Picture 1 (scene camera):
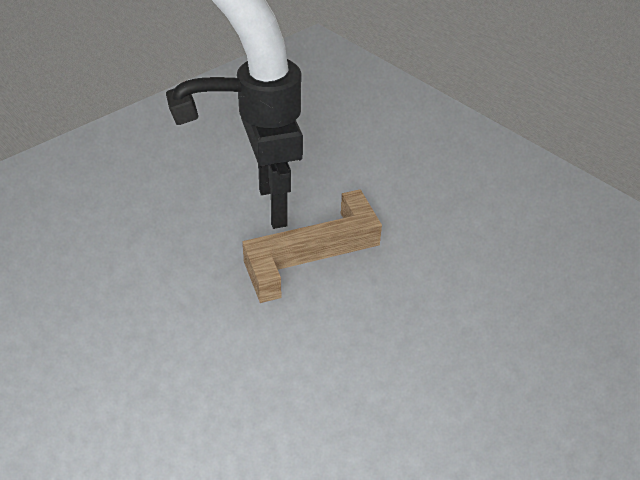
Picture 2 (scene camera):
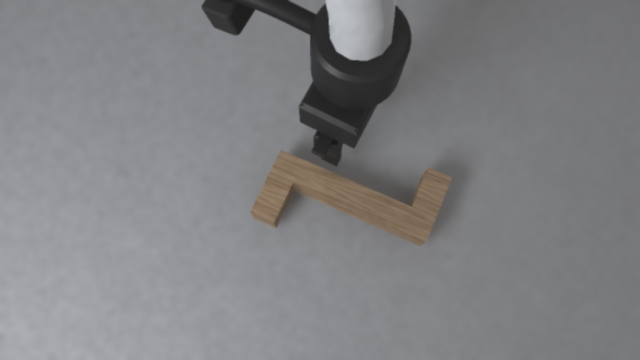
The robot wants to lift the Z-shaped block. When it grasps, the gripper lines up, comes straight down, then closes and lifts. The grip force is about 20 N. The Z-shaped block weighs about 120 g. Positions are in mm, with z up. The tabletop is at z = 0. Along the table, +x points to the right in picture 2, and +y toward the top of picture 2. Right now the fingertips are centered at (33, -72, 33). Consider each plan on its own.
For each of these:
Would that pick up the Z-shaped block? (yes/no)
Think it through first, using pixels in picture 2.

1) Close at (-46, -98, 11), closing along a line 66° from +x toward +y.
Open fingertips: (254, 187) and (276, 140)
Their height above the table: 11 mm
Way in: clear.
Between the pads: nothing. They close 3 mm to the side of it.
Answer: no

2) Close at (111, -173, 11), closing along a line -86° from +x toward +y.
Open fingertips: (421, 211) and (428, 265)
Their height above the table: 11 mm
Way in: a finger hits the Z-shaped block at (417, 207).
Answer: no

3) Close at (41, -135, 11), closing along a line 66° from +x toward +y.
Open fingertips: (341, 224) and (362, 176)
Their height above the table: 11 mm
Way in: clear.
The fingers overlap it by 23 mm from their tips.
Width at the pads: 24 mm
Once gripped, the pads press on it head-on.
Weight: about 120 g
Center of mass: (351, 198), 2 mm horizontally from the middle of where it's gripped
The pads can hold that.
Answer: yes

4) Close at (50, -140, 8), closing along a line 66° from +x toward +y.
Open fingertips: (351, 229) and (371, 181)
Their height above the table: 8 mm
Way in: clear.
The fingers overlap it by 25 mm from their tips.
Width at the pads: 24 mm
Once gripped, the pads press on it head-on.
Weight: about 120 g
Center of mass: (351, 198), 13 mm horizontally from the middle of where it's gripped
The pads can hold that.
Answer: yes

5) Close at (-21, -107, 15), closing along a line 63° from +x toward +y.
Open fingertips: (277, 194) and (302, 148)
Their height above the table: 15 mm
Way in: a finger hits the Z-shaped block at (283, 194).
Answer: no

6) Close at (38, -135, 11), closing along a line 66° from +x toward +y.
Open fingertips: (339, 224) and (359, 176)
Their height above the table: 11 mm
Way in: clear.
The fingers overlap it by 23 mm from their tips.
Width at the pads: 24 mm
Once gripped, the pads press on it head-on.
Weight: about 120 g
Center of mass: (351, 198), 1 mm horizontally from the middle of where it's gripped
The pads can hold that.
Answer: yes
